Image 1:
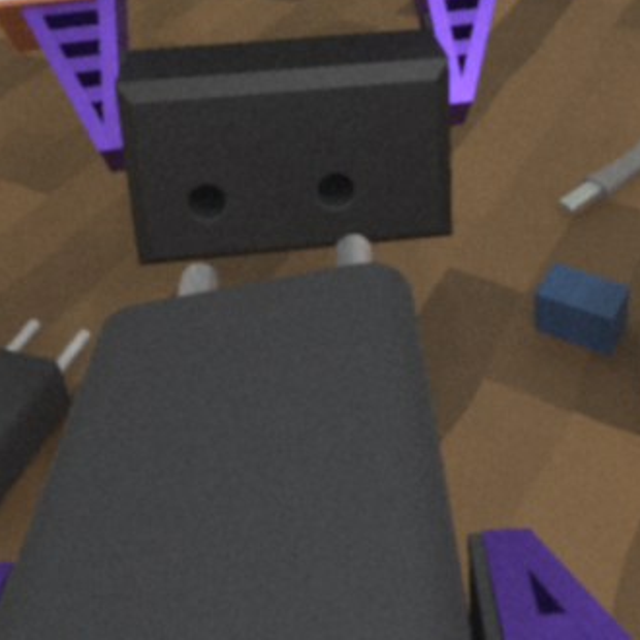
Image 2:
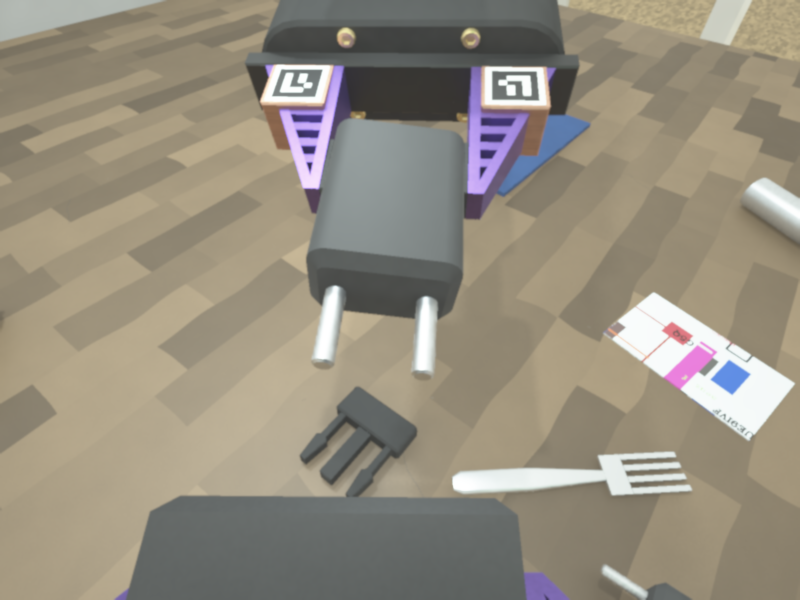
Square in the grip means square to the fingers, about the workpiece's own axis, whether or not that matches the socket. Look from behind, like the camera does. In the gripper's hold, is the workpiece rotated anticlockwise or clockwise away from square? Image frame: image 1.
It's rotated anticlockwise by 8 degrees.

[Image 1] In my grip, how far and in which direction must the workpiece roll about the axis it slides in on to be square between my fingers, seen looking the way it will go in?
8° clockwise

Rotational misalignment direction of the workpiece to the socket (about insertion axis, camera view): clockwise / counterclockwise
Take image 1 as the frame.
counterclockwise

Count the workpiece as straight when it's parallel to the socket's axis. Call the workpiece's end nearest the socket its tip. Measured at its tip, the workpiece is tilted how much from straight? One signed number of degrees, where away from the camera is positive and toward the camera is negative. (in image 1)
-2°

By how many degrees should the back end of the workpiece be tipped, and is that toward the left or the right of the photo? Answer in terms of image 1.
3°, toward the right.

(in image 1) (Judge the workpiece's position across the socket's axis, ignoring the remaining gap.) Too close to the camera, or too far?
Too close.

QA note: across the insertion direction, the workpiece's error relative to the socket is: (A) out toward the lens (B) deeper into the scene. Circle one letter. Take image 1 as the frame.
A

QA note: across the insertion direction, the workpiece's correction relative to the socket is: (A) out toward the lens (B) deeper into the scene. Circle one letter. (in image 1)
B
